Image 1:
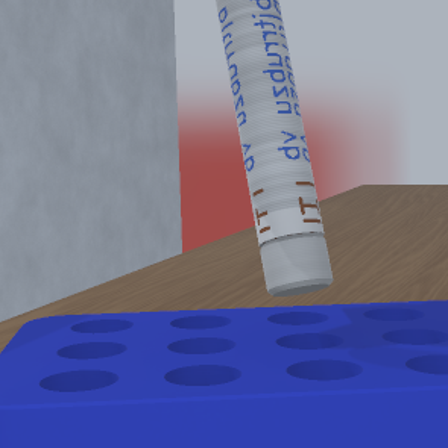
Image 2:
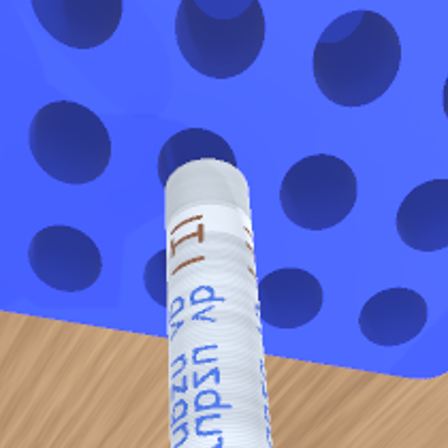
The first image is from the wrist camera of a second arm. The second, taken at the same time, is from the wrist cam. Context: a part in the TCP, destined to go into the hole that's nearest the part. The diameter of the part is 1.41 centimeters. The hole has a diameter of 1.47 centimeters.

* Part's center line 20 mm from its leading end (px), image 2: x=211, y=280

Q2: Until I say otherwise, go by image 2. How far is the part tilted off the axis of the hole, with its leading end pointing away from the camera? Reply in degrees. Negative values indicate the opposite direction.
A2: -20
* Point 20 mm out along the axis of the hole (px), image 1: x=308, y=248
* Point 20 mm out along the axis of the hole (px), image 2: x=192, y=217
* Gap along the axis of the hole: 1.14 cm
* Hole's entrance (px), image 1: x=309, y=341
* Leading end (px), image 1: x=301, y=290

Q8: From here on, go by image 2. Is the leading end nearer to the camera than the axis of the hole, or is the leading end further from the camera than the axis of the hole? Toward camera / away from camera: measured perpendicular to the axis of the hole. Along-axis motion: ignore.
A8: Nearer
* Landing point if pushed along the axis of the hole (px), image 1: x=302, y=343
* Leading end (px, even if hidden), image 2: x=206, y=188

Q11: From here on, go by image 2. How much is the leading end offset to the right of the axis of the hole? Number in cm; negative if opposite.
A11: 0.19

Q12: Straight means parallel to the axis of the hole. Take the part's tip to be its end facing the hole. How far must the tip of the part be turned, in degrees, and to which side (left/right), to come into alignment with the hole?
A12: 6 degrees, right

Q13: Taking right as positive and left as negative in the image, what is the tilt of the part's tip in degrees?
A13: -6°
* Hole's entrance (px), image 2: x=197, y=169
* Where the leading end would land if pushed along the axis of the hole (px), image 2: x=208, y=163

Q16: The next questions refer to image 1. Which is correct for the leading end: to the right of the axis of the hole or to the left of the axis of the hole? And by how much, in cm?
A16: Left, 0.16 cm

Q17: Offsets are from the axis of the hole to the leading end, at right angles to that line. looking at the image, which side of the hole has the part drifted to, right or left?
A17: left

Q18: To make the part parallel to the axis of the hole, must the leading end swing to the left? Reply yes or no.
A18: Yes

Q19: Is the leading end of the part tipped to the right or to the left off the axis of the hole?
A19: Right

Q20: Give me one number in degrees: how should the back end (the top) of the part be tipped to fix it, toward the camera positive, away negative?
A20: +19°
